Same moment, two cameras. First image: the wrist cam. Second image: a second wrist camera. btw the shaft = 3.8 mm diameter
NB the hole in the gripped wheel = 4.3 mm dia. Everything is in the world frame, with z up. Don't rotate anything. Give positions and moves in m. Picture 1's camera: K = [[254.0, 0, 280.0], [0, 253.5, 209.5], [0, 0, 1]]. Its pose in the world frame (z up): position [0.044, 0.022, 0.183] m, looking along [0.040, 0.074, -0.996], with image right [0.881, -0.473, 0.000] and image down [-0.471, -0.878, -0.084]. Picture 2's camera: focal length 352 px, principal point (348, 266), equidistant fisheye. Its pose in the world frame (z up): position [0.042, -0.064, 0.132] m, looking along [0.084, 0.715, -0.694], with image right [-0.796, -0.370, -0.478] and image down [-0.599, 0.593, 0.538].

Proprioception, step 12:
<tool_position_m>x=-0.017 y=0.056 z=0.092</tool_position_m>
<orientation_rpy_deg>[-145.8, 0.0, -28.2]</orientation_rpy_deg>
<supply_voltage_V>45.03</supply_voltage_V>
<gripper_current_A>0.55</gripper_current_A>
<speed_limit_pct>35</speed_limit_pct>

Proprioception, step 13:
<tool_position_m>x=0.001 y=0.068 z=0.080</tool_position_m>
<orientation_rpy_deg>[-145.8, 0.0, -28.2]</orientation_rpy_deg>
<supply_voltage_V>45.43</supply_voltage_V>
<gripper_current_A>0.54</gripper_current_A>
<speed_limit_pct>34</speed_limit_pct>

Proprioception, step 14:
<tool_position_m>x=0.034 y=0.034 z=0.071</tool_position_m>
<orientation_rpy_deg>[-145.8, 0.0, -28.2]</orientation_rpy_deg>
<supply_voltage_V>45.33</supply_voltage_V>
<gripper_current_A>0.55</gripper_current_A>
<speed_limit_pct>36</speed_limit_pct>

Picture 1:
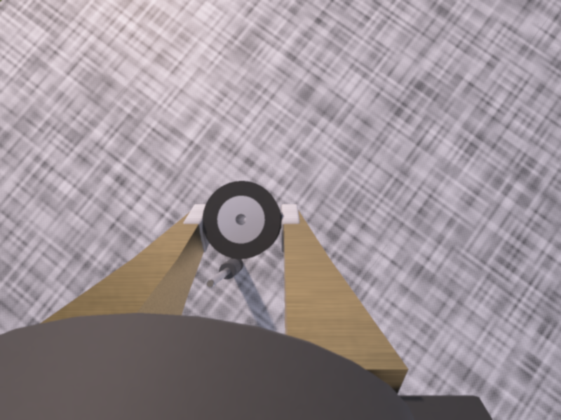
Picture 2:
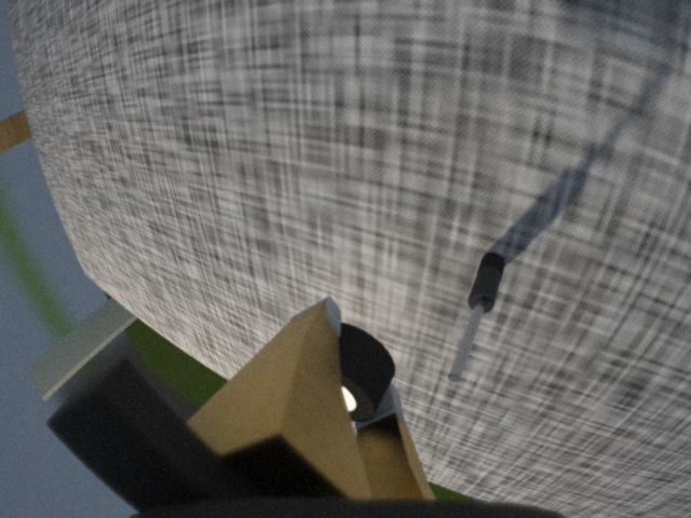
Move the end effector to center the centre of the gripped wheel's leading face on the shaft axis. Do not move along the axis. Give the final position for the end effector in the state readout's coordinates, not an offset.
x=0.005 y=0.017 z=0.071
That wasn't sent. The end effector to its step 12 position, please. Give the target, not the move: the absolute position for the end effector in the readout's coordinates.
x=-0.017 y=0.056 z=0.092
